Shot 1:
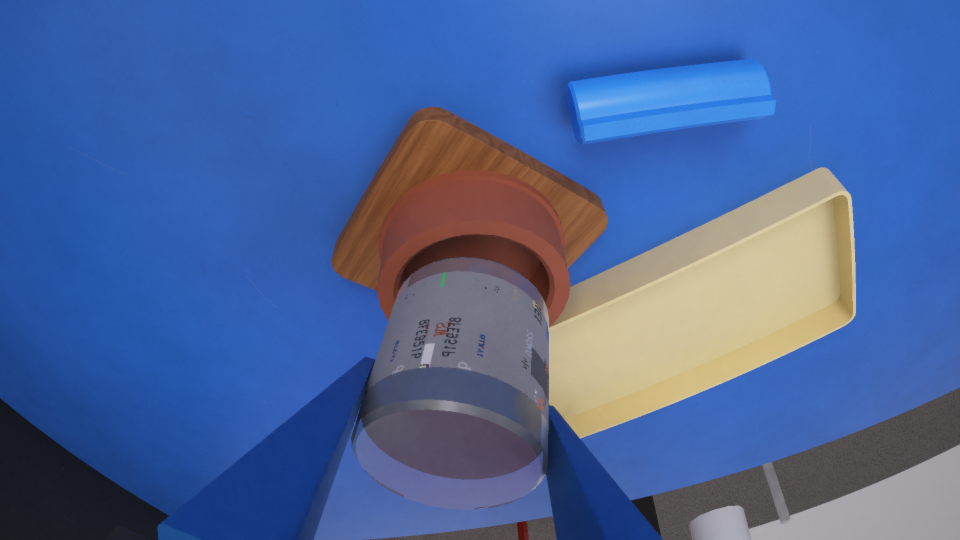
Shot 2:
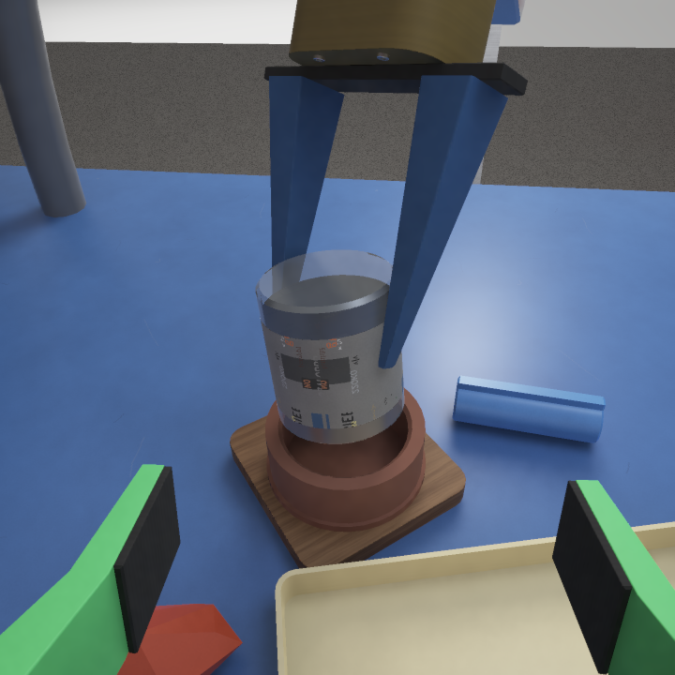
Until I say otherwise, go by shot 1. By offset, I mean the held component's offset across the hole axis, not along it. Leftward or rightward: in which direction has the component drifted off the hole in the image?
Leftward
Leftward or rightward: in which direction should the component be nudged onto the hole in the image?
Rightward
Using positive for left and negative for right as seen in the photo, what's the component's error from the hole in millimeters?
+1.8 mm
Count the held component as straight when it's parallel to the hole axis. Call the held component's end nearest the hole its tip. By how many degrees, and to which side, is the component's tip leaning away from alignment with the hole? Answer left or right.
8 degrees, right
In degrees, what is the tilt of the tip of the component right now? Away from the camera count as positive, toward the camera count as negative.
+7°
